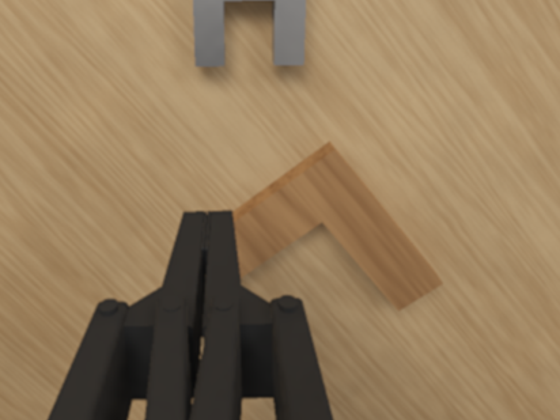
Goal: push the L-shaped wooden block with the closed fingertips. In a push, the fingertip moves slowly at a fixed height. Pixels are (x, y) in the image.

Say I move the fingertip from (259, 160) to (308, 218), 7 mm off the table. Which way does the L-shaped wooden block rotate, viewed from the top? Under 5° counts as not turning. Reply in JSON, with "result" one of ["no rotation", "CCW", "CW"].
{"result": "no rotation"}
